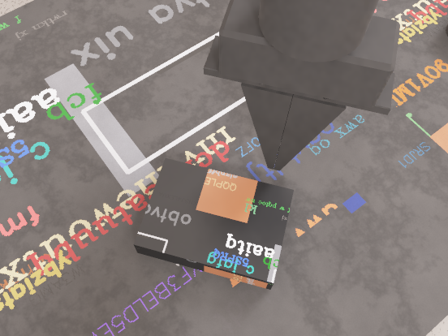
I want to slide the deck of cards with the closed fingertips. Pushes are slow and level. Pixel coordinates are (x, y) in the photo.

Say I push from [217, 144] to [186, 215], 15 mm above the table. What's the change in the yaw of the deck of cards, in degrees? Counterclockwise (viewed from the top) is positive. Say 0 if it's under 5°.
28
